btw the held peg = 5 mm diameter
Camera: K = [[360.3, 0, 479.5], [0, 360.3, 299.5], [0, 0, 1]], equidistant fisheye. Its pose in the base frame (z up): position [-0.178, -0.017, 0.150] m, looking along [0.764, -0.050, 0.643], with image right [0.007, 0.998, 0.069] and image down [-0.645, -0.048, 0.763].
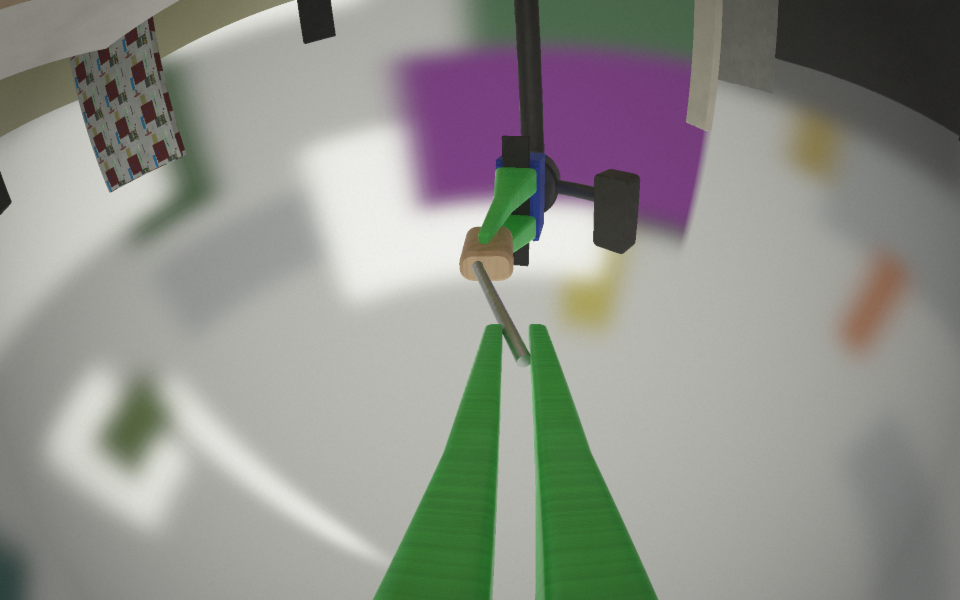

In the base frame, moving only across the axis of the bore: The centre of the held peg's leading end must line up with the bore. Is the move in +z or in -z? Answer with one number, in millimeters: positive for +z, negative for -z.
10.6

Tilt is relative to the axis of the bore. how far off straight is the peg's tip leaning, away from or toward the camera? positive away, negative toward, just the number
+4°

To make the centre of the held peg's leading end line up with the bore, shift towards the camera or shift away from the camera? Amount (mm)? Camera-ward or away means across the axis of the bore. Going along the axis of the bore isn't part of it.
away, 10.8 mm

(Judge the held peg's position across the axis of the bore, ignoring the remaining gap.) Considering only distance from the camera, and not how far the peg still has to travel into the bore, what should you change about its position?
Move it farther from the camera

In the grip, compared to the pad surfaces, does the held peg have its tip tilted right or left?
left

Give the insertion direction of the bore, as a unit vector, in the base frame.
[0.99, 0.05, 0.14]

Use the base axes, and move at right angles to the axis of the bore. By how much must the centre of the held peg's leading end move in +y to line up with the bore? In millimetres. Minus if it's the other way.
-1.8

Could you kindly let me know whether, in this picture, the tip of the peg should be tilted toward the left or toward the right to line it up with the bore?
The tip should be tilted toward the right.

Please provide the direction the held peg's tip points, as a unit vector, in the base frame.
[0.96, -0.24, 0.14]

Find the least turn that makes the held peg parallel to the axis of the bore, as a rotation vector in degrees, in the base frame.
[-2, 0, 16]

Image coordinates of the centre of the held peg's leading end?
(477,266)

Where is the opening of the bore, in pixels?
(478,265)

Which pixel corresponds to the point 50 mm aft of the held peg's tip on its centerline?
(508,328)

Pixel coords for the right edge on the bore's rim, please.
(483,266)

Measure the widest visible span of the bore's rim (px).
10 px

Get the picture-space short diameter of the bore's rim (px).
9 px

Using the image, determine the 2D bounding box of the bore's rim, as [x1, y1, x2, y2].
[473, 261, 483, 270]

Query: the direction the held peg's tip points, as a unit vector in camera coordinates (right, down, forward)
[-0.22, -0.51, 0.83]

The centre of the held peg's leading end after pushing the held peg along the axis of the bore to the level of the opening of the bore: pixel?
(480,246)
